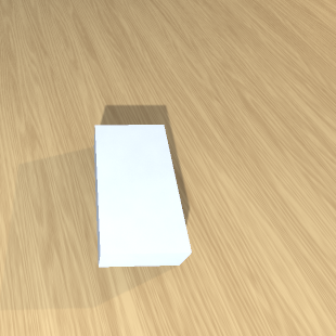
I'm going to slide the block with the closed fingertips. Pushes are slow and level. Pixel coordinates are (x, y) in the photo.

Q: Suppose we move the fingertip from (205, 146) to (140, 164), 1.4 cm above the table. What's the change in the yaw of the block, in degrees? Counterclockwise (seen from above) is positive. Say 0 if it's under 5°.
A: 22
